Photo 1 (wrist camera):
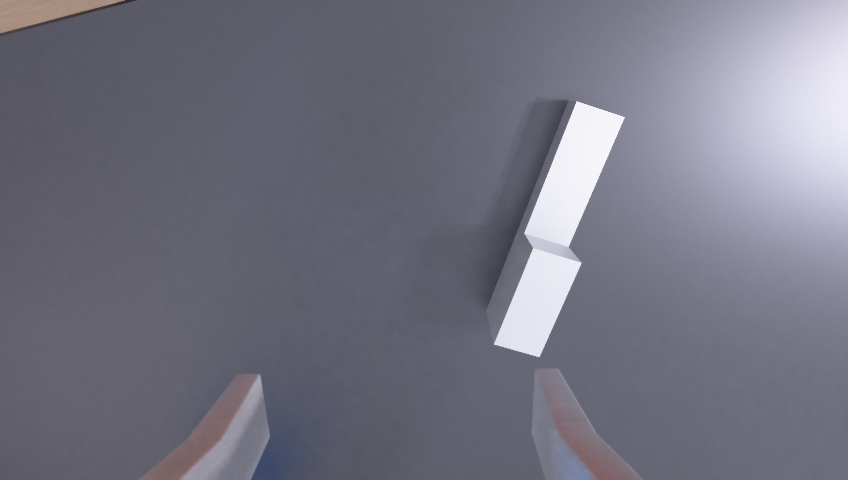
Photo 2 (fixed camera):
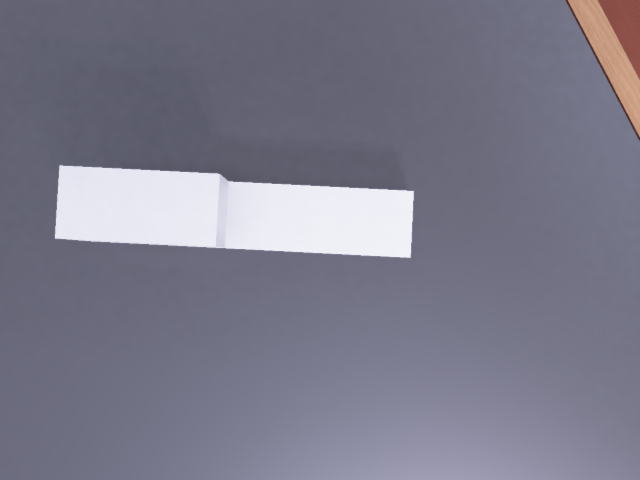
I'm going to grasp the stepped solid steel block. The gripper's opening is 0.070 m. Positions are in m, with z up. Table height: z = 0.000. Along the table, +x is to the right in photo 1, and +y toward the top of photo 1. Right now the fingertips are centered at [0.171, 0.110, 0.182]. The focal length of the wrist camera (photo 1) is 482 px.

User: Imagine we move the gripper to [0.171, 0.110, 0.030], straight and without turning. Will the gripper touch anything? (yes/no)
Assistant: no

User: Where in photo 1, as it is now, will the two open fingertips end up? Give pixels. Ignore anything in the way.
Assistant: [352, 231] and [477, 228]

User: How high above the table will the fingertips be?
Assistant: 0.030 m

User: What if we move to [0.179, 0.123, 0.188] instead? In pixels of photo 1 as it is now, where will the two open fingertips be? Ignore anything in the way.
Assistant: [283, 379] and [574, 374]

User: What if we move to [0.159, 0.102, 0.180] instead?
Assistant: [228, 426] and [487, 422]

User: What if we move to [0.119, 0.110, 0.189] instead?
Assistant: [50, 422] and [329, 417]

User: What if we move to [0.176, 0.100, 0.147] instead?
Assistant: [317, 365] and [525, 361]

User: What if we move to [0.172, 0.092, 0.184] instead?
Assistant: [275, 466] and [534, 462]

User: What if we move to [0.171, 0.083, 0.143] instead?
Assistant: [308, 399] and [505, 396]

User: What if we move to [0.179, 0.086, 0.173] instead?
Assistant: [311, 454] and [550, 450]
